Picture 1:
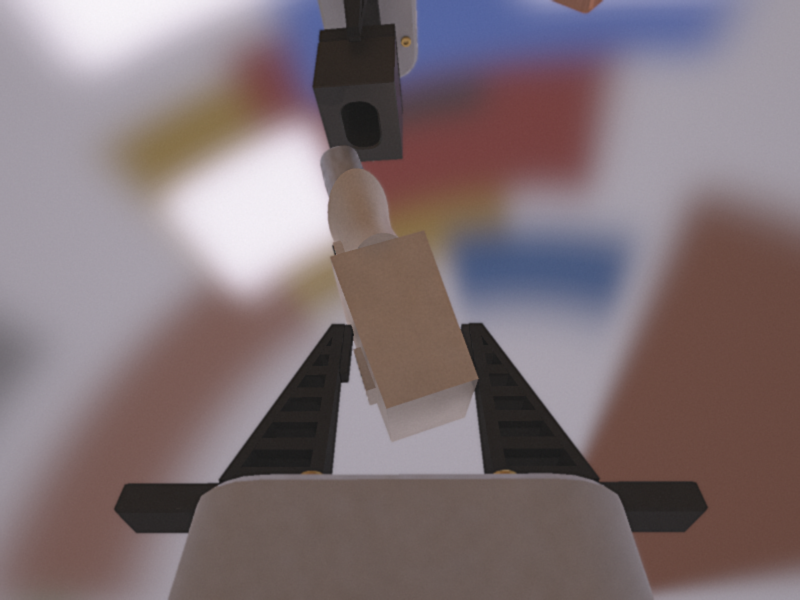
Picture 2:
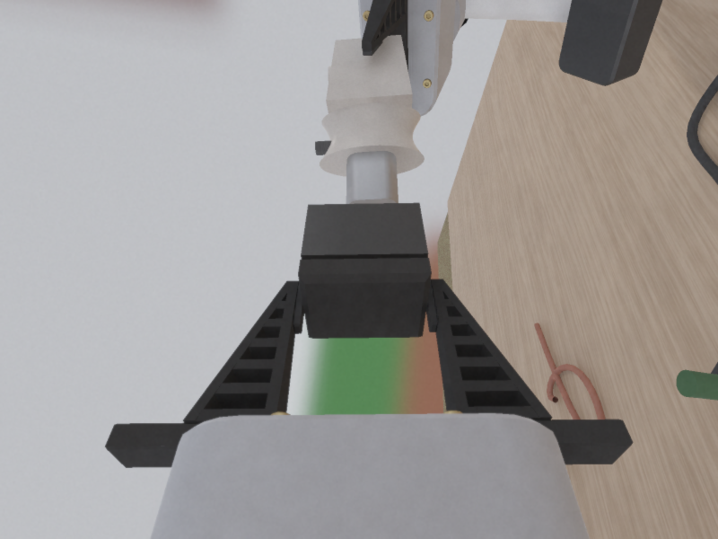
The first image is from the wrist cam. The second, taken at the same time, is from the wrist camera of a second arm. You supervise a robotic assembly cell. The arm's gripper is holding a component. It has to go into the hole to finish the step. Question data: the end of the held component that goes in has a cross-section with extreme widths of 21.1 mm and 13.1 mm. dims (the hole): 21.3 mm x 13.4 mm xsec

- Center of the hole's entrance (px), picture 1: x=361, y=126
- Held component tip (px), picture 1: x=340, y=169
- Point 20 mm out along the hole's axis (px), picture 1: x=359, y=166
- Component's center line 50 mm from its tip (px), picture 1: x=383, y=285
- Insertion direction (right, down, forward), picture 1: [0.00, -0.88, 0.48]
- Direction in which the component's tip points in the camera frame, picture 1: [-0.31, -0.82, 0.48]
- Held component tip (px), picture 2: x=372, y=208
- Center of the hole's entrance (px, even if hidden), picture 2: x=364, y=236
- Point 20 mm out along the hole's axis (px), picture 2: x=363, y=202
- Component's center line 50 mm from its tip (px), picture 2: x=370, y=117
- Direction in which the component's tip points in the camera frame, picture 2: [0.00, 0.89, -0.46]
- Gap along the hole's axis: 24.1 mm
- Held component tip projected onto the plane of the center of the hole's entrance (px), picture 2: x=373, y=248
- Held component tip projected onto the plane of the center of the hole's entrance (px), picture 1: x=344, y=120
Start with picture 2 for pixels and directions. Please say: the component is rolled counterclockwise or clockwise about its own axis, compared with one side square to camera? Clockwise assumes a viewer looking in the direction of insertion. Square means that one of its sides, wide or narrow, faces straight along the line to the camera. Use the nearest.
Clockwise
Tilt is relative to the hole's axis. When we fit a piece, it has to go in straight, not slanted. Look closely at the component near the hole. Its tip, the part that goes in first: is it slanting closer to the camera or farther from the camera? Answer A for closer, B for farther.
B
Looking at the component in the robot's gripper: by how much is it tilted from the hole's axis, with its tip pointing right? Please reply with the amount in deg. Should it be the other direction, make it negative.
-1
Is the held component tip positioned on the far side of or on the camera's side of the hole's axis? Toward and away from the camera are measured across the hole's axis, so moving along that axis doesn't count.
Far side
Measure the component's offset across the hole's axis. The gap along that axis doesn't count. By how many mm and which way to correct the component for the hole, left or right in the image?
3.4 mm left
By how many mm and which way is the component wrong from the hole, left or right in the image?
3.4 mm right
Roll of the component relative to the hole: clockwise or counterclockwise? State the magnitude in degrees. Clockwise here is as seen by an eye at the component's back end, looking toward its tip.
Clockwise, 4°
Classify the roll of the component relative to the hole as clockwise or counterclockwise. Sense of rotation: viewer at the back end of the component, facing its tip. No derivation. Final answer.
Clockwise
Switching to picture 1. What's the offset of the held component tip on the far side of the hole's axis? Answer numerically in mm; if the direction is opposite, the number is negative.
-2.1
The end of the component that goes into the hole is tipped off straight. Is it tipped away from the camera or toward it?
away
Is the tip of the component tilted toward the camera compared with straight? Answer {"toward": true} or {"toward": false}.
{"toward": false}
